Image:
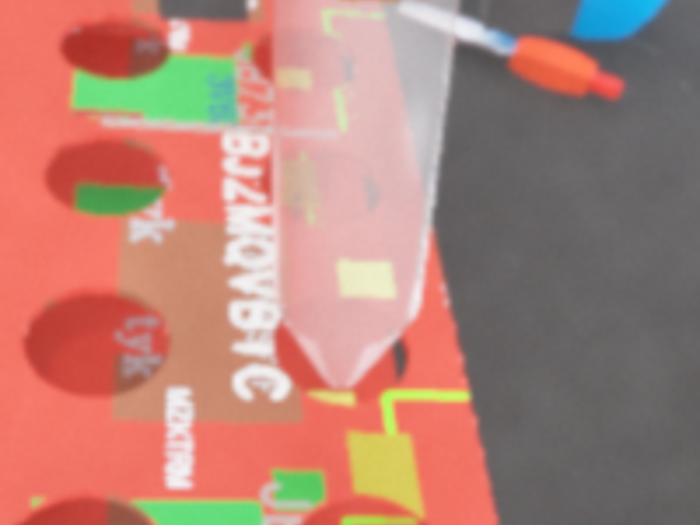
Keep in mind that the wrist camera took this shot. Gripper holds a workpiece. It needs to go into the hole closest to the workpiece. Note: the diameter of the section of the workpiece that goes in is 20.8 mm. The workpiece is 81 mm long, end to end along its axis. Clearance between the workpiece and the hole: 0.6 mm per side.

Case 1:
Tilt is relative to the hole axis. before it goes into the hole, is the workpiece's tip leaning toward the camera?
no
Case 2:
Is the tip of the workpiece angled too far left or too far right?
Too far right
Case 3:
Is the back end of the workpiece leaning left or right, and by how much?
Left, 7°
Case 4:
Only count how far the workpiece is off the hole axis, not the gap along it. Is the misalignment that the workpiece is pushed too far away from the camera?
No
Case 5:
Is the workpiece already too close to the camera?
Yes
